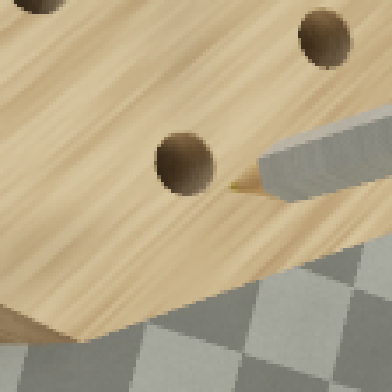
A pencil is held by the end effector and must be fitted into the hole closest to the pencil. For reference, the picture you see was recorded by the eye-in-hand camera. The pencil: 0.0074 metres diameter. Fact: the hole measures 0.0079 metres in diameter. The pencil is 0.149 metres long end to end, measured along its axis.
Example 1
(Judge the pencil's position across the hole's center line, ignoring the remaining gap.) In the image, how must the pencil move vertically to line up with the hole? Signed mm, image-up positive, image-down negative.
+3.9 mm
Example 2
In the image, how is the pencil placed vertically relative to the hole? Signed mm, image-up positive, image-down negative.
-3.9 mm
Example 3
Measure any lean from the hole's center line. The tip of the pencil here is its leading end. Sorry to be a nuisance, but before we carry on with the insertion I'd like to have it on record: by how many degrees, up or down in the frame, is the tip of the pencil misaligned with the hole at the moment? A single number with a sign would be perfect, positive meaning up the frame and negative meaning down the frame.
-3.1°
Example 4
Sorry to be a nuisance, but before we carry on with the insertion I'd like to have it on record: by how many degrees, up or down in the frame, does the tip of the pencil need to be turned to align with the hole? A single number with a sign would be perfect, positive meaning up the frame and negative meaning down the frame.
+3.1°
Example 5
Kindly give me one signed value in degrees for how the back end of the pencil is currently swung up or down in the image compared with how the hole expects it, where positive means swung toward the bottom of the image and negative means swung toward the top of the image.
-3.1°
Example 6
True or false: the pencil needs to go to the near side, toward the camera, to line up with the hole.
True
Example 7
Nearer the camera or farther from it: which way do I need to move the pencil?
Nearer the camera.
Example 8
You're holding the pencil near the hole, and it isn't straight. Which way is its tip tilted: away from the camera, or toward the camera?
toward
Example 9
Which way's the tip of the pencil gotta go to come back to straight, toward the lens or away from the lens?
Away
